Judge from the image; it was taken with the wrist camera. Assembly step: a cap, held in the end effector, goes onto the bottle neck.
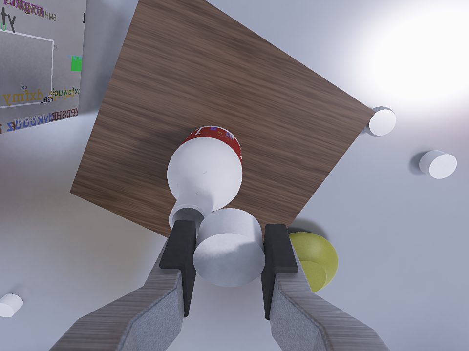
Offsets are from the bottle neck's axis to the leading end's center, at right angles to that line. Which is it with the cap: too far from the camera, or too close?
Too close to the camera, 3.5 mm.

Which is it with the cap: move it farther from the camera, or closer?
Move it farther from the camera, 3.5 mm.

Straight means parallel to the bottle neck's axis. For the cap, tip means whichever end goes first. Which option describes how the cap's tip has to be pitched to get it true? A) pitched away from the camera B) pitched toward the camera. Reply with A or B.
A

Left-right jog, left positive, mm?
14.6 mm

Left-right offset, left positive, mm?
-14.6 mm
